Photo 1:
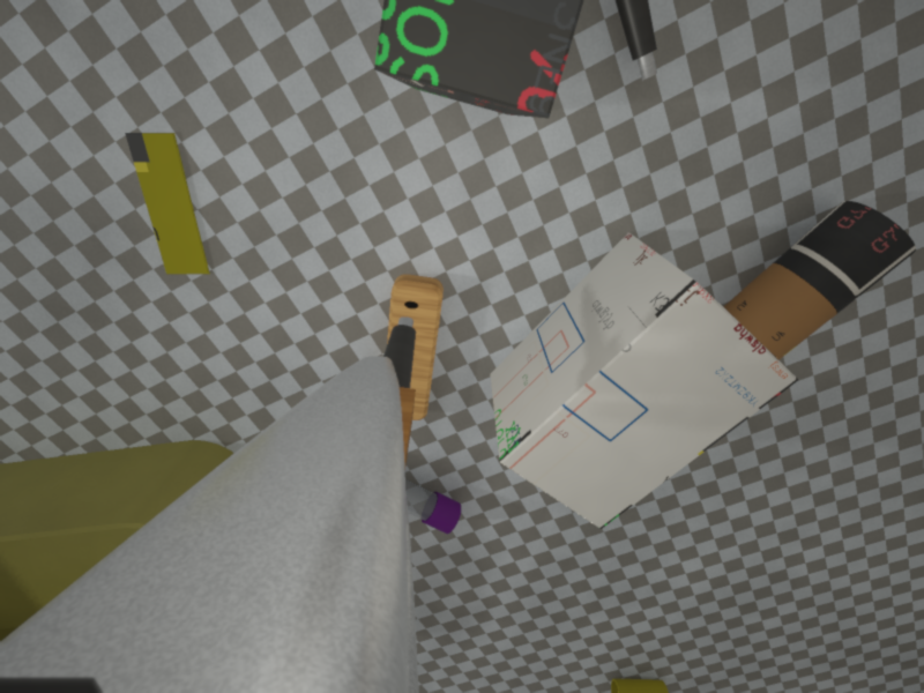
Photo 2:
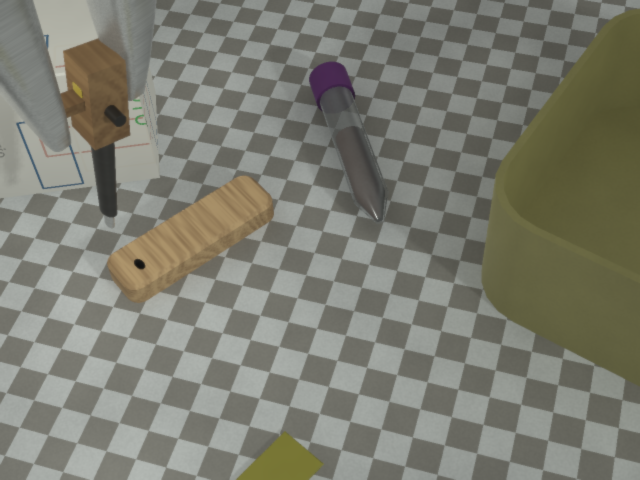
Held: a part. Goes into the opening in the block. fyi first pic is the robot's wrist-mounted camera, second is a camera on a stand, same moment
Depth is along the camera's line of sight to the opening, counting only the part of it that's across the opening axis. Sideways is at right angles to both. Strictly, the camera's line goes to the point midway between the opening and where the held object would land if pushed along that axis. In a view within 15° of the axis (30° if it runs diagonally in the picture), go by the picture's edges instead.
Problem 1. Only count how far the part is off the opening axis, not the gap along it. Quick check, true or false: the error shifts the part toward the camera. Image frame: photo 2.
True
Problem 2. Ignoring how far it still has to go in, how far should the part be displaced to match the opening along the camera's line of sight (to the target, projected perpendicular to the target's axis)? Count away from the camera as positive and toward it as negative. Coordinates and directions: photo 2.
+1 mm
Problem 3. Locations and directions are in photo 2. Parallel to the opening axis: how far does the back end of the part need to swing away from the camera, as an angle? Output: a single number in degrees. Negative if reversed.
-3.1
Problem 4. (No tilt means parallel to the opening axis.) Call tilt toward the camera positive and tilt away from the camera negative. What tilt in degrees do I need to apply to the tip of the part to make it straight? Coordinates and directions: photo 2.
-3.1°
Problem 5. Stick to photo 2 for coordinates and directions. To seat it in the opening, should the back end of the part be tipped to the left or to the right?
left
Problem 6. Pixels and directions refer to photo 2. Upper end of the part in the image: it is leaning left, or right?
right
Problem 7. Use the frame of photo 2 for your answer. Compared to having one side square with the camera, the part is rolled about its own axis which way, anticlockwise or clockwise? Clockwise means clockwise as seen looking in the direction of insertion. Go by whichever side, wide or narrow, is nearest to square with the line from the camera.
anticlockwise
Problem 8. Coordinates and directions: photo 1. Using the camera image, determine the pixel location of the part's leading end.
(406, 320)
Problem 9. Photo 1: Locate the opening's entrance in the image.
(411, 305)
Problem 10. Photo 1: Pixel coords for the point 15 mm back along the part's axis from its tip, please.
(400, 348)
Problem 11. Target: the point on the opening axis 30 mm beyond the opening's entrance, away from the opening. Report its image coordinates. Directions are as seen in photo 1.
(401, 341)
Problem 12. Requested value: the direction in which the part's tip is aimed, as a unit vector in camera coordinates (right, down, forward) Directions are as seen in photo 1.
[0.02, -0.59, 0.81]
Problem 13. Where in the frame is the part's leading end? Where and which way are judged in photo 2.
(109, 223)
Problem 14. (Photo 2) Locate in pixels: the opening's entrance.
(139, 264)
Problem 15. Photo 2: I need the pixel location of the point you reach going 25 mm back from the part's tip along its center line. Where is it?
(104, 163)
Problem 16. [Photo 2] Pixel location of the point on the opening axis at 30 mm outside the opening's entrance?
(121, 206)
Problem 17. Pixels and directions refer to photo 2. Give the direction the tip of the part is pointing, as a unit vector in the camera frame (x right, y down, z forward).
[-0.09, 0.69, 0.72]
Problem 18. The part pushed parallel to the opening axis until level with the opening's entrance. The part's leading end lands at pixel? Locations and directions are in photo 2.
(125, 271)
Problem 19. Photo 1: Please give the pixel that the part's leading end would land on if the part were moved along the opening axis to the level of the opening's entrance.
(414, 291)
